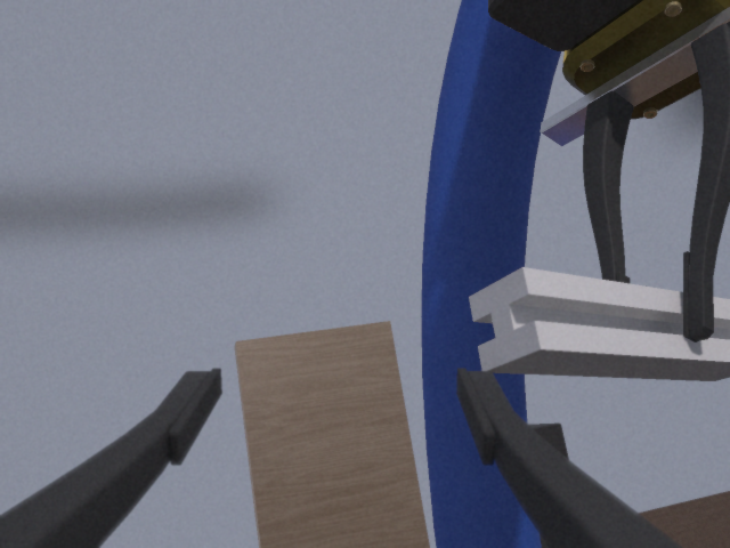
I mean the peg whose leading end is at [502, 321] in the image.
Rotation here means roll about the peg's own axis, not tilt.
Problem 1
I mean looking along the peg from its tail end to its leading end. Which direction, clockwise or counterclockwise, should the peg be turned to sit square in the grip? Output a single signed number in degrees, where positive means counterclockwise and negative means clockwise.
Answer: 7.1
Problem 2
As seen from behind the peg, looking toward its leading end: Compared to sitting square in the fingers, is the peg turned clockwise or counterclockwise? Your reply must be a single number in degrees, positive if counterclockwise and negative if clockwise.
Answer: -7.1
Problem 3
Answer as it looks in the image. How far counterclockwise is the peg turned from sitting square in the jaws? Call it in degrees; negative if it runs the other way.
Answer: 7.1
